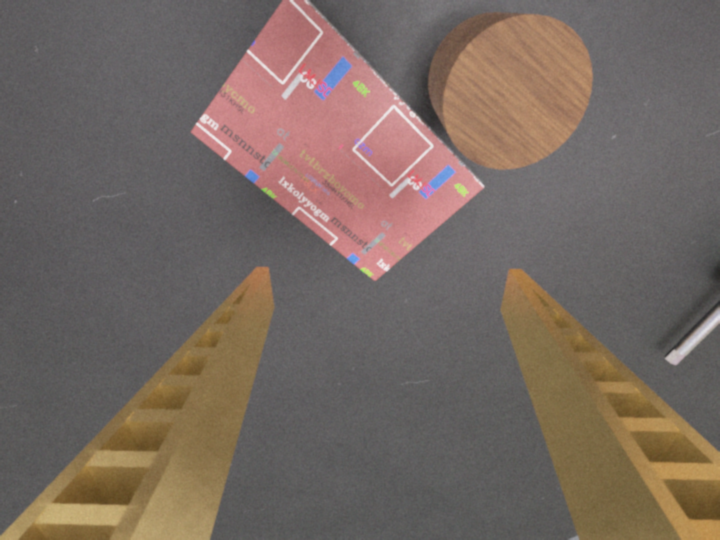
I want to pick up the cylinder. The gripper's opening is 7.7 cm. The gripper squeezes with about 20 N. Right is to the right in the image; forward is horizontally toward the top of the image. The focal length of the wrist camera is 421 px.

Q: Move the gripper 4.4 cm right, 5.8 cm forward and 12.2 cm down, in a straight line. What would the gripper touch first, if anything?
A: The cylinder

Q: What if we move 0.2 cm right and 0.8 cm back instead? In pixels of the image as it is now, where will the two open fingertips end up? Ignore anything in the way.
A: [280, 306] and [506, 308]

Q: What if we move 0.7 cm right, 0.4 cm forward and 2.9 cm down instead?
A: [305, 238] and [506, 239]
